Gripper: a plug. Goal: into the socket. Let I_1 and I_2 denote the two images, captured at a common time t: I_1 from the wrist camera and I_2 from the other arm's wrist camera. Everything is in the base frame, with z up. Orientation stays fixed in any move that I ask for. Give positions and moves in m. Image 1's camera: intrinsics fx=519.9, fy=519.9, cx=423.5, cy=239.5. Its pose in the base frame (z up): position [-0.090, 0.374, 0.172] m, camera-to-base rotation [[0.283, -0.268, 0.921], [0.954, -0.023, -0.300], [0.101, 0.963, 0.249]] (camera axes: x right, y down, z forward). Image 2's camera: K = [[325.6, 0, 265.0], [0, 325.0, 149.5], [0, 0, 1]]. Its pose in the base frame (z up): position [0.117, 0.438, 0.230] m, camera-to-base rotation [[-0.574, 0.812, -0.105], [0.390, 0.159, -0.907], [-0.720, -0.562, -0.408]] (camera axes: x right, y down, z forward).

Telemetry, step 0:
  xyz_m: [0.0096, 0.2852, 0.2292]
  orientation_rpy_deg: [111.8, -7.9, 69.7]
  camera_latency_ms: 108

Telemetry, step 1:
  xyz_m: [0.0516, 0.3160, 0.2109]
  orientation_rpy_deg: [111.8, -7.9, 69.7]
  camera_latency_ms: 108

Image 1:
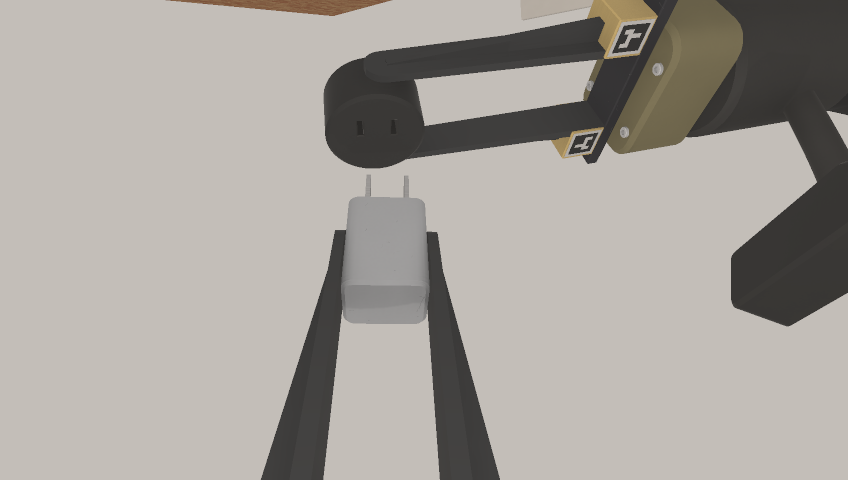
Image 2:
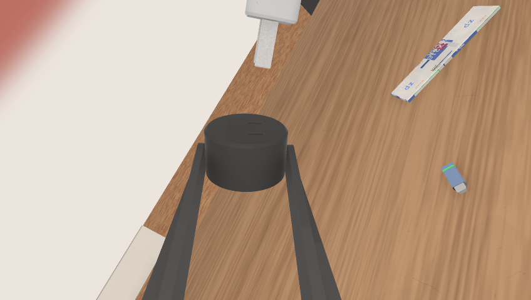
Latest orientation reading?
[111.8, -7.9, 69.7]
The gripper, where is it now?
[0.0516, 0.3160, 0.2109]
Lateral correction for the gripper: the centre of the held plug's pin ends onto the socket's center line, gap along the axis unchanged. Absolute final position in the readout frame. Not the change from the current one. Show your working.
Now at [0.0516, 0.3160, 0.2109]
Move by [0.0005, -0.0014, 0.0012]
x: 0.0516 + 0.0005 = 0.0521
y: 0.3160 - 0.0014 = 0.3146
z: 0.2109 + 0.0012 = 0.2121
=> [0.0521, 0.3146, 0.2121]
